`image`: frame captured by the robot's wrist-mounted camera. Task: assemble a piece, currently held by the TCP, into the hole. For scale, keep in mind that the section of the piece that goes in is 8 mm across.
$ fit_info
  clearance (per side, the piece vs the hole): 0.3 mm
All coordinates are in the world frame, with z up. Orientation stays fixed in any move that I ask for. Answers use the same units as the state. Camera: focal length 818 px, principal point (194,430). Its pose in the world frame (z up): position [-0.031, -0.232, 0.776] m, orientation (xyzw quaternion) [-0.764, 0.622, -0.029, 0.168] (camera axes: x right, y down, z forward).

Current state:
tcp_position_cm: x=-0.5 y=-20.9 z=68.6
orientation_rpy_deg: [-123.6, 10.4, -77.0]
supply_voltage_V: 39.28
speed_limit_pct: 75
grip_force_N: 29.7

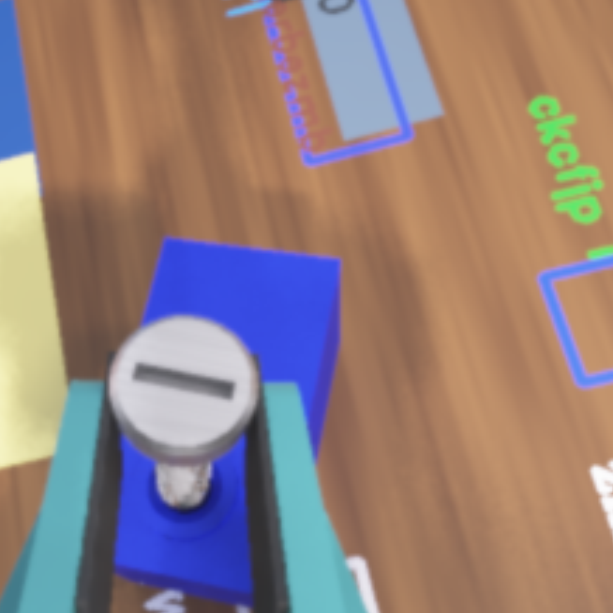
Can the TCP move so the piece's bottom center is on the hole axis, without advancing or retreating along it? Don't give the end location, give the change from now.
x=0.0 y=0.0 z=0.0

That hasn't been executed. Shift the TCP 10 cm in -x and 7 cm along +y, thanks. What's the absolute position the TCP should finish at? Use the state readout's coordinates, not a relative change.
x=-10.5 y=-13.9 z=68.6
